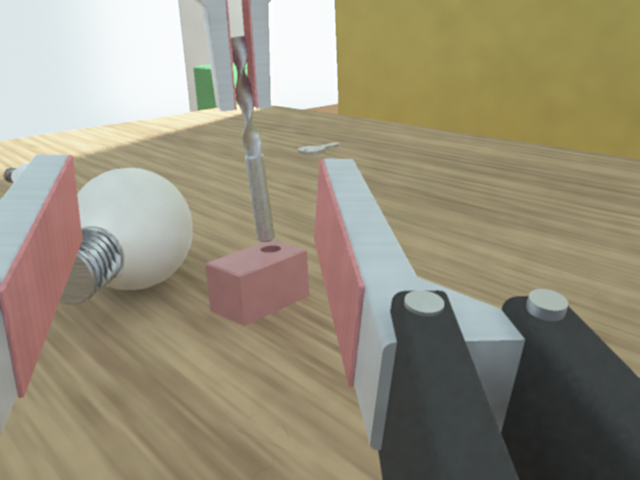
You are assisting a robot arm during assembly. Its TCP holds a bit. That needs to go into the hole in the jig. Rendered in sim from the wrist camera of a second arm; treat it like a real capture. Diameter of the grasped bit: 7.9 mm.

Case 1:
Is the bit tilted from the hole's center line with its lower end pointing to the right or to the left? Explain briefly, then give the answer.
Lower end at (266, 239)
50 mm back along its center line: (250, 130)
If it were straight, that would be at (258, 128)
The difference has a component of 8.1 px to the left
At about 2.37 px/mm, that's 8.1 / 2.37 = 3.4 mm
Its back end leans asin(3.4 / 50) = 4° that way, so its lower end points to the right
Answer: Right

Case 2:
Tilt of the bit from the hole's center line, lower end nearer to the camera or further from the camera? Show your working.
If it were straight, the bit would be seen about 71° from end-on
It's seen about 67° from end-on
Its back end leans 71 - 67 = 4° nearer to the camera, so its lower end points further from the camera
Answer: Further

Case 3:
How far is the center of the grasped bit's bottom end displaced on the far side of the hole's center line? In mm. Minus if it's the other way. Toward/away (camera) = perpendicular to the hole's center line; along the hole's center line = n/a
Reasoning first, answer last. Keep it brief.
Lower end at (266, 239), hole at (270, 249)
Gap along the axis ≈ 4.9 mm
Pushed straight in, it lands at (267, 249)
Its miss has a component of 0.2 px nearer to the camera
Scale that way ≈ 0.75 px/mm
Offset = 0.2 / 0.75 = 0.3 mm
Answer: -0.3
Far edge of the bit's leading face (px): (266, 236)
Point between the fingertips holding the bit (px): (243, 106)
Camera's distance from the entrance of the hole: 31.0 cm
